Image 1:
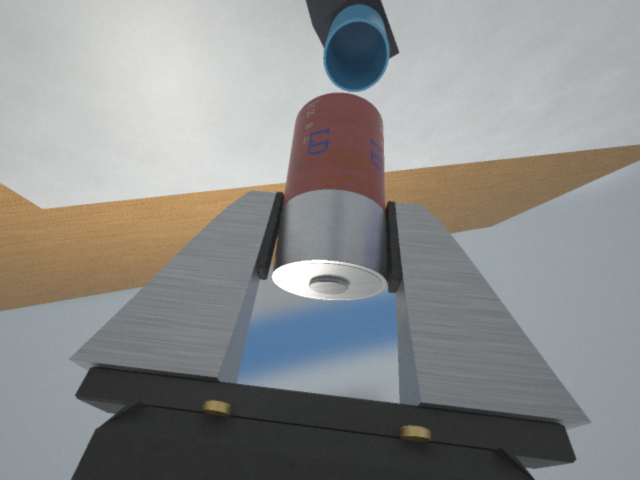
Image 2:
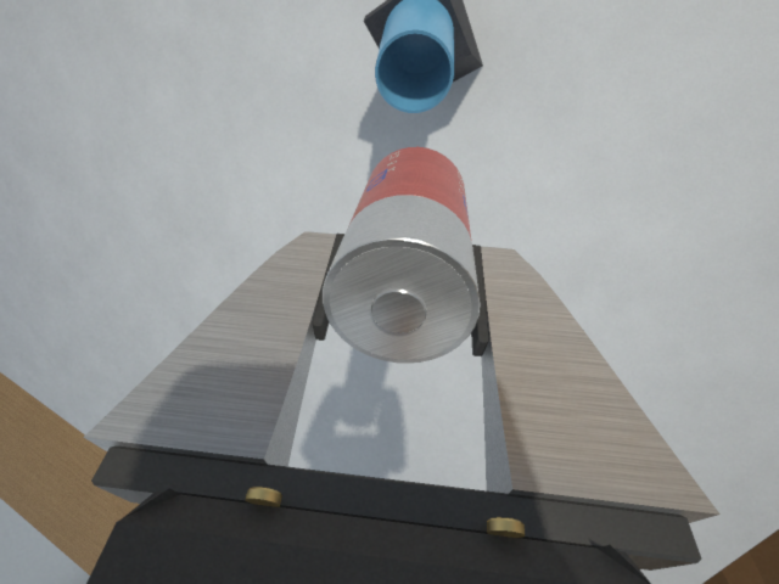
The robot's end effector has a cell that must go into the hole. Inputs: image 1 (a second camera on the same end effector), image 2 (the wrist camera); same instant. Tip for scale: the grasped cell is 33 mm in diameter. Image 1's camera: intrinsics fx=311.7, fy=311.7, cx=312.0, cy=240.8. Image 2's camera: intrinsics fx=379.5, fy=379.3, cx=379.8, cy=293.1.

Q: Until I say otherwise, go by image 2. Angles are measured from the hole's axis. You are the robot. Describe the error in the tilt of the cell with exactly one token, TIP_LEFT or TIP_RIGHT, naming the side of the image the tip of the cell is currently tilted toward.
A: TIP_RIGHT
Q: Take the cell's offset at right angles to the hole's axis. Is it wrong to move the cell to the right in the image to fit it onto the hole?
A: Yes
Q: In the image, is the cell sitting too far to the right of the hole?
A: Yes
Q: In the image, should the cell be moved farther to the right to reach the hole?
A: No
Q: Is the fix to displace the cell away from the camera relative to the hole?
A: Yes
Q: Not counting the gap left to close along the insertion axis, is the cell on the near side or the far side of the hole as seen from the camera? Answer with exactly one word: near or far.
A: near
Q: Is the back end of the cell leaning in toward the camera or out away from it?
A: toward
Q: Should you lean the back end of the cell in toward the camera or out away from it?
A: away
